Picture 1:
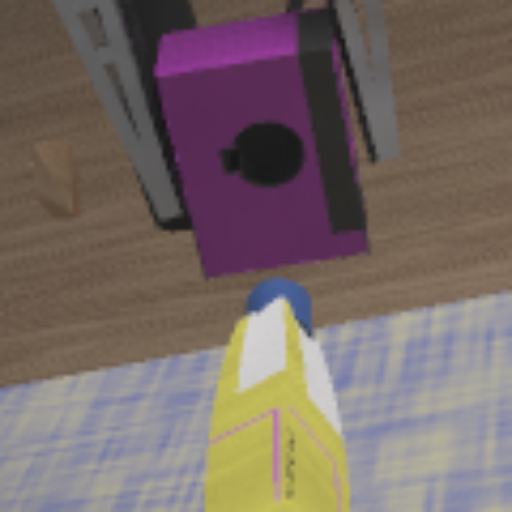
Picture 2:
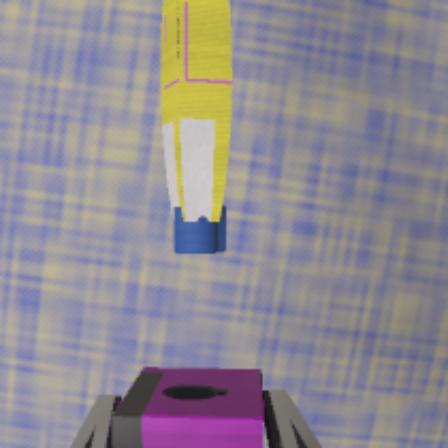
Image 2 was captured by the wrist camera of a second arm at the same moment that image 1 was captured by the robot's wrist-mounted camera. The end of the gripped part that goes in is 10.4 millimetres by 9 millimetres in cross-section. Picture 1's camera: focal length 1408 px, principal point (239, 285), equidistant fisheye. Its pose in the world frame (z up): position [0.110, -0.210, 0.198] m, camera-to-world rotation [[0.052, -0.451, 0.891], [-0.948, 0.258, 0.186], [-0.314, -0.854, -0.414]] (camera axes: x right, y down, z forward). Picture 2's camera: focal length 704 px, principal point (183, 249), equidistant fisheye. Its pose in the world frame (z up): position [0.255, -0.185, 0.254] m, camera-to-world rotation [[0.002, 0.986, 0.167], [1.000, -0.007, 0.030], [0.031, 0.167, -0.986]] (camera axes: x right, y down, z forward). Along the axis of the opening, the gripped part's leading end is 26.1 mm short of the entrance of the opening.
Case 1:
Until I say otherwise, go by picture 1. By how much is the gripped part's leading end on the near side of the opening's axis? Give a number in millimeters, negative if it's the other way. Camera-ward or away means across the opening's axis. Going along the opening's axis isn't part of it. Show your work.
Picture 1: tip at (278, 304), opening at (267, 154)
Picture 2: tip at (196, 252), opening at (191, 392)
Let g be the gap along the axis, d the offset away from picture 1's camera, and s the offset to the right in picture 1
s ≈ 1.6 mm
In picture 1 it looks 20.3 mm out along the axis: 0.45 g + 0.89 d - 0.01 s = 20.3
In picture 2 it looks 27.7 mm out along the axis: 0.96 g + 0.26 d + 0.07 s = 27.7
Solving: g = 26.1 mm, d = 9.6 mm
Answer: -9.6
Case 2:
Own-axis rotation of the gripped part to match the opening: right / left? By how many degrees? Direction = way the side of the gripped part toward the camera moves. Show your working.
Across its tip, its midline runs from (248, 321) to (309, 288)
Matched to the opening, that would run from (242, 310) to (314, 299)
So it's rolled about 23° left
Answer: 23° right
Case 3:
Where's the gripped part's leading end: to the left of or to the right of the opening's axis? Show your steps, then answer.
Tip at (278, 304), opening at (267, 154)
Gap along the axis ≈ 26.1 mm
Pushed straight in, it lands at (278, 211)
Its miss has a component of 10.5 px right
Scale that way ≈ 6.68 px/mm
Offset = 10.5 / 6.68 = 1.6 mm
Answer: Right
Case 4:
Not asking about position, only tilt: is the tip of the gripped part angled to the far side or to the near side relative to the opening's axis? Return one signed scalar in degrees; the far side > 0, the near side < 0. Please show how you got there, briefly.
Tip at (278, 304)
30 mm back along its center line: (279, 443)
If it were straight, that would be at (278, 442)
The difference has a component of 0.7 px to the far side
At about 6.63 px/mm, that's 0.7 / 6.63 = 0.1 mm
Its tail end leans asin(0.1 / 30) = 0° that way
Answer: 0
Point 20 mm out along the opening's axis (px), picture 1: (267, 221)
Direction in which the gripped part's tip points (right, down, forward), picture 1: [0.02, -0.53, 0.85]
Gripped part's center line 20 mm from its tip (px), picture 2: (195, 152)
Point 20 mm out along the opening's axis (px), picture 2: (190, 289)
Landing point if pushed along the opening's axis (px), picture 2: (196, 379)
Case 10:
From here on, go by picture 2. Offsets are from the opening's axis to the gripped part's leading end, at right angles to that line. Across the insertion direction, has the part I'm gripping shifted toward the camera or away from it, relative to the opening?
It has shifted away from the camera.
